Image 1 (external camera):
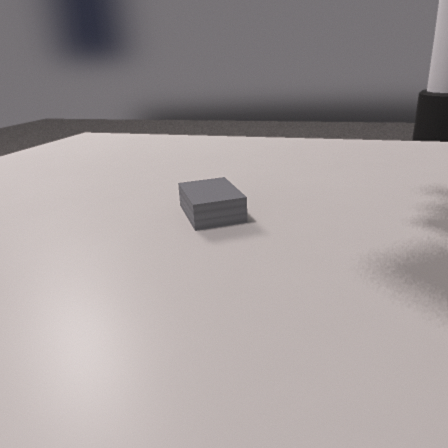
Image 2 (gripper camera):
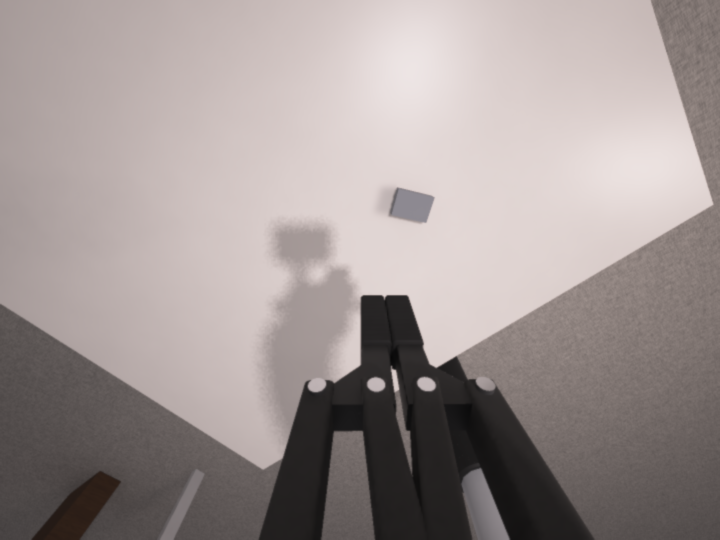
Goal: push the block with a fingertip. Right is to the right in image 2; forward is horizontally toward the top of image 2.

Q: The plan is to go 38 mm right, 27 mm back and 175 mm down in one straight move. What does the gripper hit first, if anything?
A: Nothing
